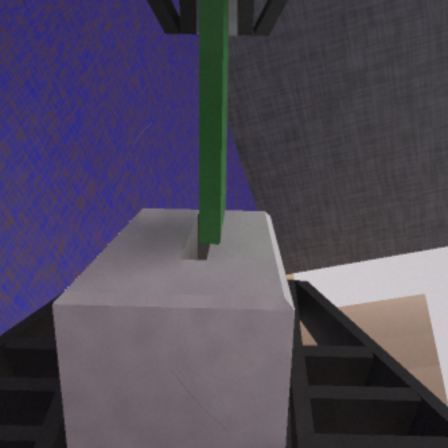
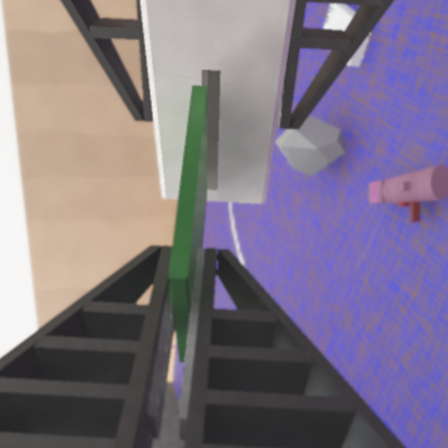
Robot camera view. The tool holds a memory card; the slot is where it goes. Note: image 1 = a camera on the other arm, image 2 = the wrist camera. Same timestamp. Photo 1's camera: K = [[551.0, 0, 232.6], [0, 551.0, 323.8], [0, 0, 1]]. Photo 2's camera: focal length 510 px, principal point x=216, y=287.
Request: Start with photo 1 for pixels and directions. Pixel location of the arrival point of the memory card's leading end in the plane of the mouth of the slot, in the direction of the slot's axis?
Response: x=214, y=230
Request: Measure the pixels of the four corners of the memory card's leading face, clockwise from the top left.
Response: x=211, y=204, x=226, y=204, x=220, y=245, x=199, y=244
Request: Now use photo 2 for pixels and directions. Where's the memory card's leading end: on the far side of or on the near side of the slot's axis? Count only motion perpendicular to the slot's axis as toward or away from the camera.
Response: far side
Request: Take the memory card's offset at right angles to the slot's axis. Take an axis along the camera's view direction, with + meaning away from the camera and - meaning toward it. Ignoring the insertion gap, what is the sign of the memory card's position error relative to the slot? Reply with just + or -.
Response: +
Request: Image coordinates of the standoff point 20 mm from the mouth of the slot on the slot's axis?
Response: x=201, y=238
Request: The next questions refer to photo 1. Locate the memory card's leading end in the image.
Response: x=214, y=221
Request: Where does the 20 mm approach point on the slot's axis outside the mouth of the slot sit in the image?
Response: x=201, y=45
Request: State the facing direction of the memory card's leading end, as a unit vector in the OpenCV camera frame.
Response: [-0.02, 0.93, 0.37]
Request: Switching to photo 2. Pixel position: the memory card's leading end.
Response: x=200, y=148
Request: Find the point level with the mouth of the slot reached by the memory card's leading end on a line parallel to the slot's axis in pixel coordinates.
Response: x=201, y=143
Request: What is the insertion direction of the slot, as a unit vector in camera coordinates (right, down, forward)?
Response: [0.06, -0.86, 0.51]
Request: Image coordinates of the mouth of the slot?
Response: x=210, y=137
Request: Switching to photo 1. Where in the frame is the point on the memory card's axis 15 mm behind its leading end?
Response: x=216, y=85
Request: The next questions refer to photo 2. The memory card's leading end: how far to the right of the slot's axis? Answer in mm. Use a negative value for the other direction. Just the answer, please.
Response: -1.4
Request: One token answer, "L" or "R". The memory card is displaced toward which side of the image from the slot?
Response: L
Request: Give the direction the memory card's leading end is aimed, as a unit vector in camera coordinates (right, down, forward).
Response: [0.06, -0.86, 0.51]
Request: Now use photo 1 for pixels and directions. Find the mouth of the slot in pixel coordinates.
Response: x=201, y=232
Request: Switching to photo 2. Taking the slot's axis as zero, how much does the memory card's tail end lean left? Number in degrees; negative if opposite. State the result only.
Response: 0.0
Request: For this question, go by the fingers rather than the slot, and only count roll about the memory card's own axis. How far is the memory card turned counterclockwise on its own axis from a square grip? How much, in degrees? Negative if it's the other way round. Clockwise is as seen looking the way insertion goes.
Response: 0.0
